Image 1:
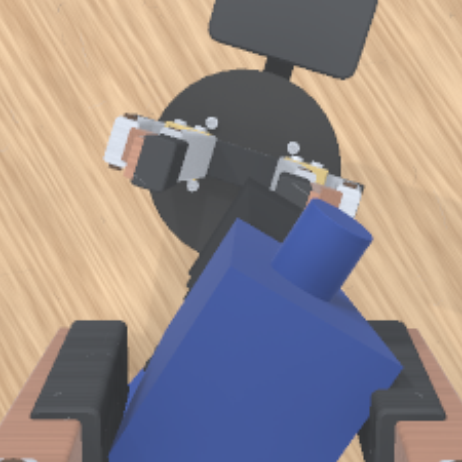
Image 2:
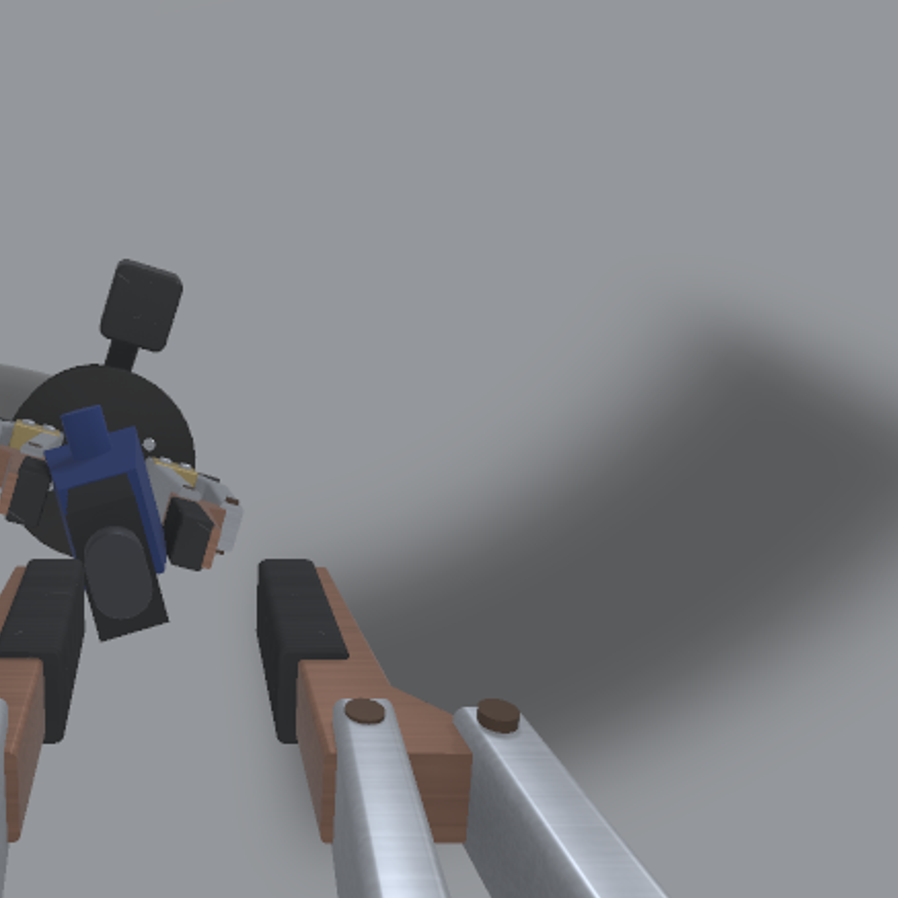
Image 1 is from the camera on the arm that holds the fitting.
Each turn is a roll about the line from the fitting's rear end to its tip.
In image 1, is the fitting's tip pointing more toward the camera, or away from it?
Away
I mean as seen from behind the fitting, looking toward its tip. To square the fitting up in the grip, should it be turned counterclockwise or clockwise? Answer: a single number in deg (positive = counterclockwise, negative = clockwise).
31
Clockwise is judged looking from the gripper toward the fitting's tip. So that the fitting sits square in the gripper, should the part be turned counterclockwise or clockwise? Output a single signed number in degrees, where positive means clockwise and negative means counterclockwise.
-31
